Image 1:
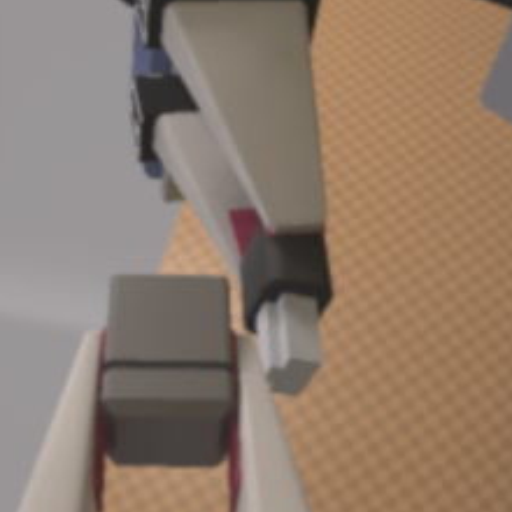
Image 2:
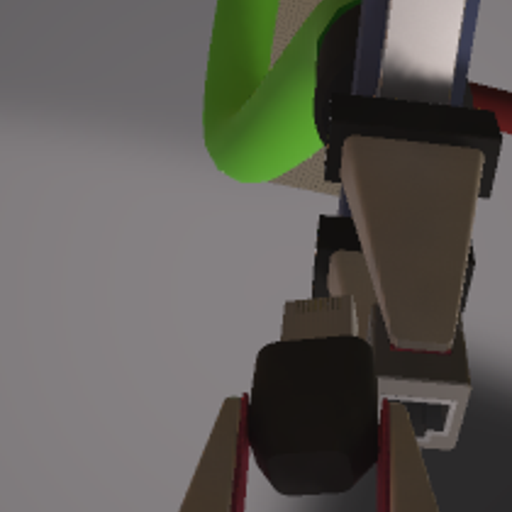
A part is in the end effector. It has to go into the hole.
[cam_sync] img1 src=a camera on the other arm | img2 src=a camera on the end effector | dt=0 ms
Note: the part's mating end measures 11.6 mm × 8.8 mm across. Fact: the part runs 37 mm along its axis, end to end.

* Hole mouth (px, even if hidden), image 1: (169, 310)
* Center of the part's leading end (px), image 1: (294, 378)
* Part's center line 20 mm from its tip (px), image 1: (286, 292)
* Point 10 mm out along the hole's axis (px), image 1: (170, 263)
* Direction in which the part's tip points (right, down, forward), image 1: [-0.02, 0.75, -0.66]
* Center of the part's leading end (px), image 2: (321, 312)
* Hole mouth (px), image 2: (415, 415)
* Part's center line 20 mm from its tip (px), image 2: (316, 392)
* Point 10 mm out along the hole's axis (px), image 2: (417, 454)
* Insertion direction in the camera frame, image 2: [0.07, -0.60, 0.80]
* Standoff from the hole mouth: 0 mm
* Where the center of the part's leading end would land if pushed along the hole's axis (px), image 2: (321, 311)
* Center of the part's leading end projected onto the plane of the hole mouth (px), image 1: (294, 379)

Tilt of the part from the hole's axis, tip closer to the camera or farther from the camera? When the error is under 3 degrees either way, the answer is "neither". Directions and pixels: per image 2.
neither

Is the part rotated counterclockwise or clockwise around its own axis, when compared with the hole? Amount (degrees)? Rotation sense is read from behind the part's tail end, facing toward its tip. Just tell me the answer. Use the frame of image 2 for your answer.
14 degrees counterclockwise

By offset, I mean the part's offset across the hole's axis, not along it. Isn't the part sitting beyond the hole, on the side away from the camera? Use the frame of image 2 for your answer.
No

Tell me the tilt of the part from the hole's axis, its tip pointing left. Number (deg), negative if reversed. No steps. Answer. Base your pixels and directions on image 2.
0

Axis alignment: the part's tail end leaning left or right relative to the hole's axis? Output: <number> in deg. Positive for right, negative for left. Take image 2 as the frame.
0

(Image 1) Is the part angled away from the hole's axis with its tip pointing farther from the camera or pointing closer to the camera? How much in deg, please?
0 degrees

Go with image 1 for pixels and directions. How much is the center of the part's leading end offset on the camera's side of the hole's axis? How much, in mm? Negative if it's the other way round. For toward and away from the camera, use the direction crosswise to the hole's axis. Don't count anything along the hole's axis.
-22

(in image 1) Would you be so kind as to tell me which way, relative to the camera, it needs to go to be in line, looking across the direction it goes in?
Toward the camera
